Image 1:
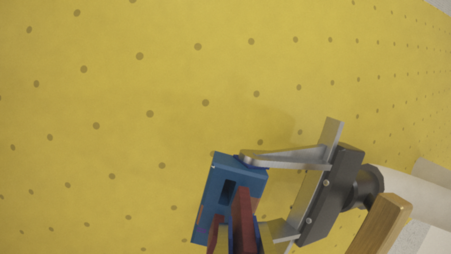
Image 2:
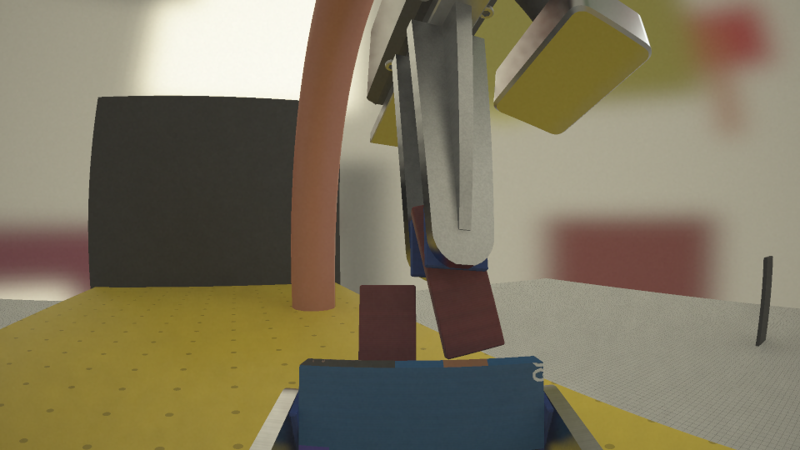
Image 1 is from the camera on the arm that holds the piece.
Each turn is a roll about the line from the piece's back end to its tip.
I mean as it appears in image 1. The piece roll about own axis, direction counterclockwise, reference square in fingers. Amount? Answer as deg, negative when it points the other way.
-16
